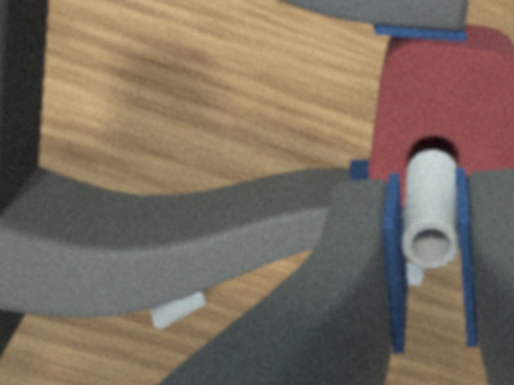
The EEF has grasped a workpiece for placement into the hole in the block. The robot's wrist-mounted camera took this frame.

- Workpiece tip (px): (432, 172)
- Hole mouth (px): (433, 161)
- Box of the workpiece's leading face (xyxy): [407, 150, 457, 194]
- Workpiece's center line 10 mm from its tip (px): (431, 207)
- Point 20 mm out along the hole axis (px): (433, 214)
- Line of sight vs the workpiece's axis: 31.3 deg
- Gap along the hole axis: 12 mm
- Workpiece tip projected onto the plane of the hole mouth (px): (432, 145)
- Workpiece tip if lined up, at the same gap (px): (433, 190)

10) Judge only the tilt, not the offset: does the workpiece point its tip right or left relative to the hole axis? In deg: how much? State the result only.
Right, 0.4 deg

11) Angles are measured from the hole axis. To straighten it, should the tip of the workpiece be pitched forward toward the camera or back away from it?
The tip should be pitched back away from the camera.

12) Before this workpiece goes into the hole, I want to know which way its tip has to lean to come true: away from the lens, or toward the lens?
Away from the lens

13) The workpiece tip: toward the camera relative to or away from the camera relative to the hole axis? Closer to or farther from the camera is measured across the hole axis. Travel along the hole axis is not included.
Toward
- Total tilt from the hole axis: 7.3 deg
